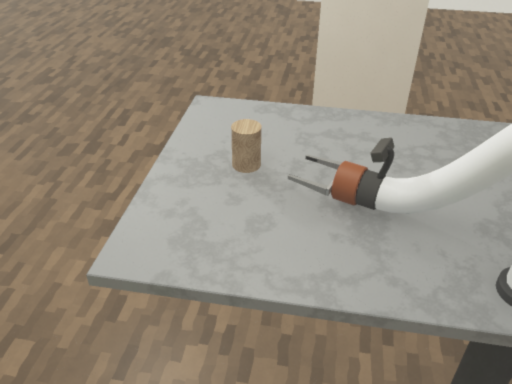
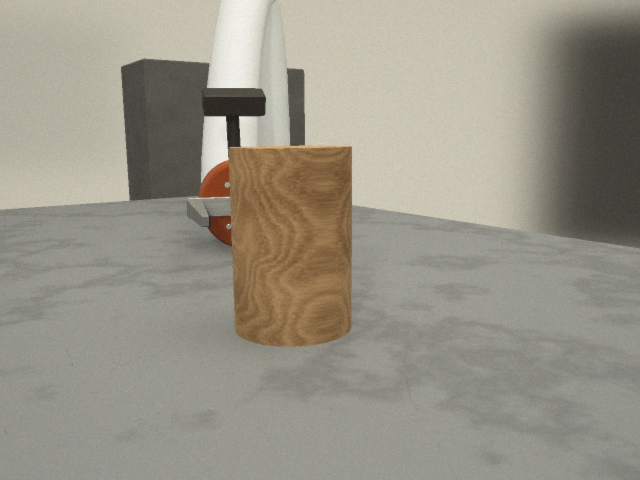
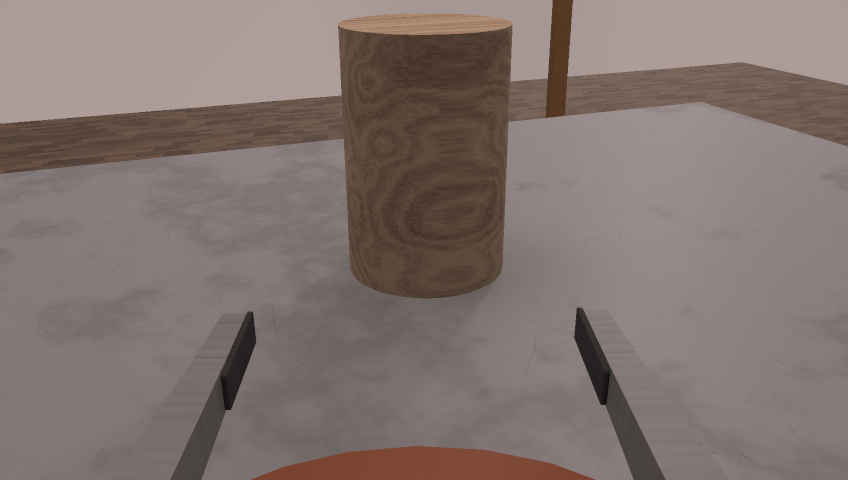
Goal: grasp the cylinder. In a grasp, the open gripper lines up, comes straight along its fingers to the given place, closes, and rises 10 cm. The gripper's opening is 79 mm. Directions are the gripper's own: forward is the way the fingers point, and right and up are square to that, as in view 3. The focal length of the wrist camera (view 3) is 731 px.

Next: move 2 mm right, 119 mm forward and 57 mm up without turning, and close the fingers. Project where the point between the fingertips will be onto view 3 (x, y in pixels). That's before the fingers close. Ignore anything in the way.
[417, 25]

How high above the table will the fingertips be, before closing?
100 mm

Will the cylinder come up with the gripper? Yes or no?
Yes
